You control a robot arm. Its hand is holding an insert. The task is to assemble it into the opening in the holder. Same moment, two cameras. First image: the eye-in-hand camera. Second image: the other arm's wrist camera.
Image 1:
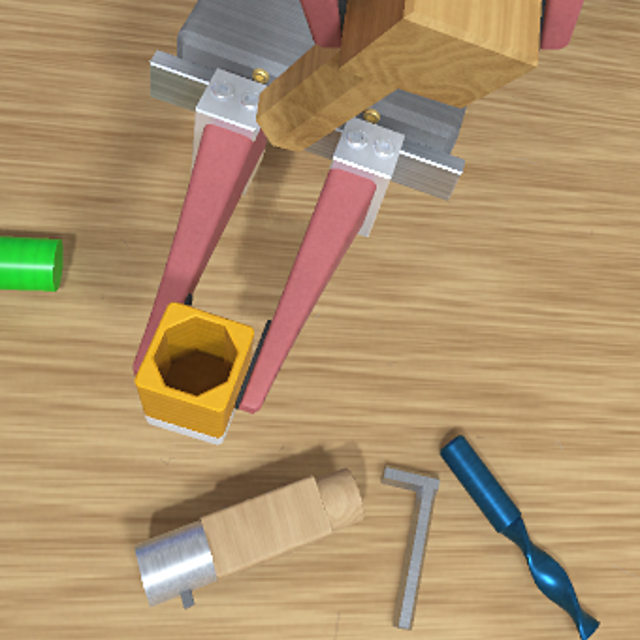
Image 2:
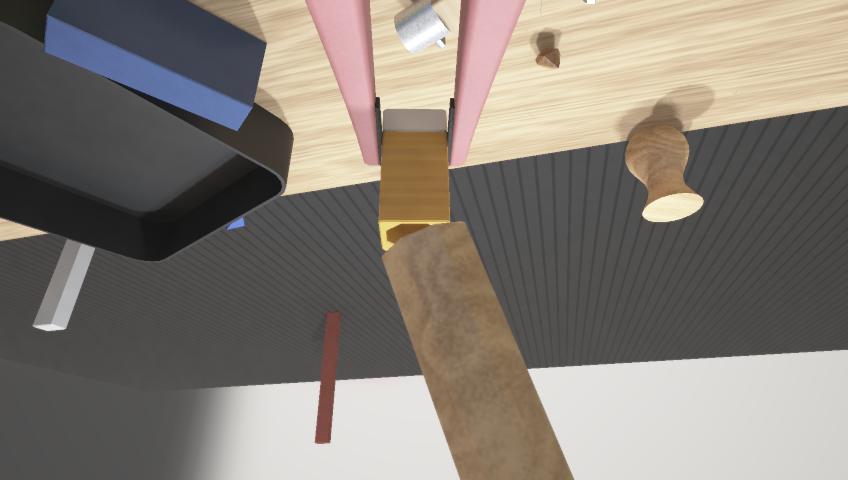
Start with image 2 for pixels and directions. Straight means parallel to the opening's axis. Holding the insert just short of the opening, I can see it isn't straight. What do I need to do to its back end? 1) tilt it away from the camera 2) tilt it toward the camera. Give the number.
2
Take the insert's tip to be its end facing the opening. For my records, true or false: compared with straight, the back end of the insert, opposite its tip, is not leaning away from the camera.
False
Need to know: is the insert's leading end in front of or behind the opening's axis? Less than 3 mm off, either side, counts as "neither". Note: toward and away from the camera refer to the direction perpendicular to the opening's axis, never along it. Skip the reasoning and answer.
in front
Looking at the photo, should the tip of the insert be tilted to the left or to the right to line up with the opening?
To the right.
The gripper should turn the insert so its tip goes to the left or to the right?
So the tip goes to the right.
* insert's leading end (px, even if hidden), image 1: [290, 116]
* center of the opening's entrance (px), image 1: [196, 354]
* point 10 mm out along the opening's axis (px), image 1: [195, 341]
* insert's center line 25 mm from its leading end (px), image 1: [337, 80]
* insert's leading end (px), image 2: [425, 242]
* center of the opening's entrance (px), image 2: [414, 237]
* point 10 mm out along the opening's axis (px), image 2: [414, 269]
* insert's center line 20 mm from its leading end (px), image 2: [468, 353]
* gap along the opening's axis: 24.9 mm
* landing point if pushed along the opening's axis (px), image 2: [424, 127]
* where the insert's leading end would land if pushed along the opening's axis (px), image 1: [282, 169]
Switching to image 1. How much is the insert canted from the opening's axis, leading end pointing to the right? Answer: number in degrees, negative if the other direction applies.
-17.5
